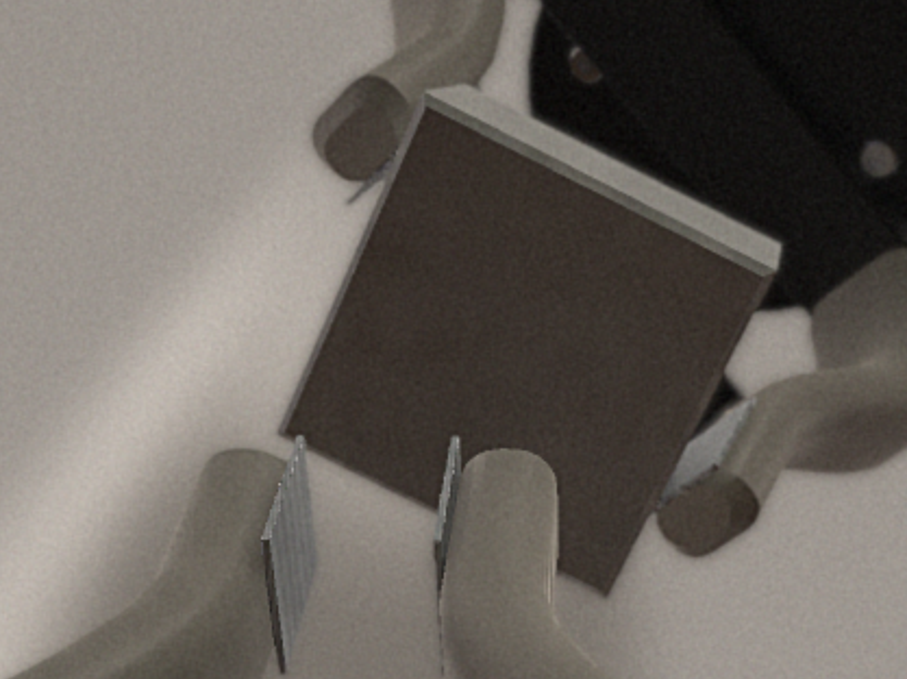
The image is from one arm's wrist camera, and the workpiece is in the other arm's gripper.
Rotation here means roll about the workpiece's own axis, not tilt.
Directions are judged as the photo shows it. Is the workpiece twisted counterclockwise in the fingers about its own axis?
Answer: yes
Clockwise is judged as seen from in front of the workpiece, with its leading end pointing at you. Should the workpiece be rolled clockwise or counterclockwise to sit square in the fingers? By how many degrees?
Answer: 23° clockwise
